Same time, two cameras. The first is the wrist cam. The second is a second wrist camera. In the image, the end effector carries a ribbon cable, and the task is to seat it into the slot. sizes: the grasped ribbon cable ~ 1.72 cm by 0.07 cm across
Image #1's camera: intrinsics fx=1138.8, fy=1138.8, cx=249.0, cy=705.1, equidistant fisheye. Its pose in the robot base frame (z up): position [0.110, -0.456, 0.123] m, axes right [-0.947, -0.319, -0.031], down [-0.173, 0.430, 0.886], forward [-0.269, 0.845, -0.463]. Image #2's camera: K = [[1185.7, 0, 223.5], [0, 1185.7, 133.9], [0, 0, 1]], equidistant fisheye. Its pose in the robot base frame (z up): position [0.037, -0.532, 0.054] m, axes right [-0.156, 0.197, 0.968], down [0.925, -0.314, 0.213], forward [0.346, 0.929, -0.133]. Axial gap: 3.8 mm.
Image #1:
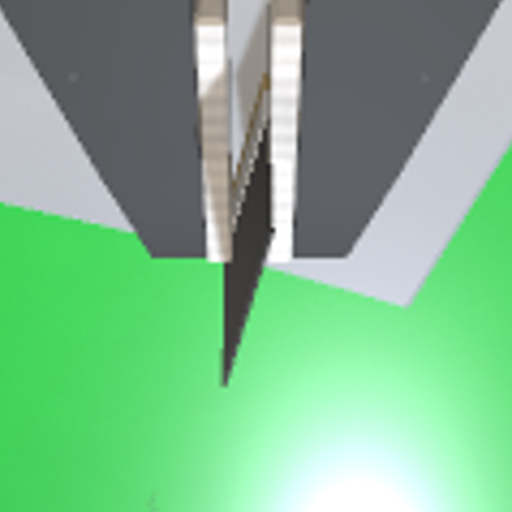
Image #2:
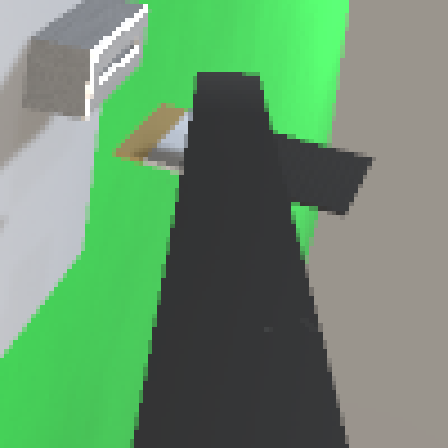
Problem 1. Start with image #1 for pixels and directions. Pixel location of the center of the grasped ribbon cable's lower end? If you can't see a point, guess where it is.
[246, 144]
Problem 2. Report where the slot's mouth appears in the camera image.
[323, 149]
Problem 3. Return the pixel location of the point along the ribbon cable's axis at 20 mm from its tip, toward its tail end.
[246, 248]
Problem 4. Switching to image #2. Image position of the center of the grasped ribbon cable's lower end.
[139, 128]
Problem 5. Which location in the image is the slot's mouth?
[120, 59]
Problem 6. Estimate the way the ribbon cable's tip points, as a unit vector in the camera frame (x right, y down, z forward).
[-0.94, -0.24, 0.22]
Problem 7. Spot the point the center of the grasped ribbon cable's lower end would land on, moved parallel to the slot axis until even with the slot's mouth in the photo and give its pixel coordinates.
[111, 122]
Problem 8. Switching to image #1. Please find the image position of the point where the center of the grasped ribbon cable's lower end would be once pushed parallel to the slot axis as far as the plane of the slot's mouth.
[247, 125]
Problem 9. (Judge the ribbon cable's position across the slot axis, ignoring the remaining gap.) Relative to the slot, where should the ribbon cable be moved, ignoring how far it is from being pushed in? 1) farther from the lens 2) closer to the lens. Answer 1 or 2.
1
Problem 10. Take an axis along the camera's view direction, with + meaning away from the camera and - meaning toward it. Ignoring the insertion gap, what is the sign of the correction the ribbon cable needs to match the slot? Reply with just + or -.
+
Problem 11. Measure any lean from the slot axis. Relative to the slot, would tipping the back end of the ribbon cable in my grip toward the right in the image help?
No
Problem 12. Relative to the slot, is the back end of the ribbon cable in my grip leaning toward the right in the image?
Yes
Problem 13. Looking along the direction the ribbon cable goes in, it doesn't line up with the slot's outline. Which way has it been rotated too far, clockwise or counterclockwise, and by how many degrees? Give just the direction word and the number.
counterclockwise 5
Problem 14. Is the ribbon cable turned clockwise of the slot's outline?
No.
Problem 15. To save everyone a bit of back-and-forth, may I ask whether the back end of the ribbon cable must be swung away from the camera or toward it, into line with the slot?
Away
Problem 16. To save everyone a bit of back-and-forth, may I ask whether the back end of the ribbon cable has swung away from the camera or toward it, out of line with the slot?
Toward
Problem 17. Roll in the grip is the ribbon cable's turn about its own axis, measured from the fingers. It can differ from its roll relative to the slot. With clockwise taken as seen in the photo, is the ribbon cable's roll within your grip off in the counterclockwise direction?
No
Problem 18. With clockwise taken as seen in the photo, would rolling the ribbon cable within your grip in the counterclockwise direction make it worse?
No
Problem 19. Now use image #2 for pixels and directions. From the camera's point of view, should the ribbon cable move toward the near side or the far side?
Toward the near side.
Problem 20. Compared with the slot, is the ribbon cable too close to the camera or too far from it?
Too far
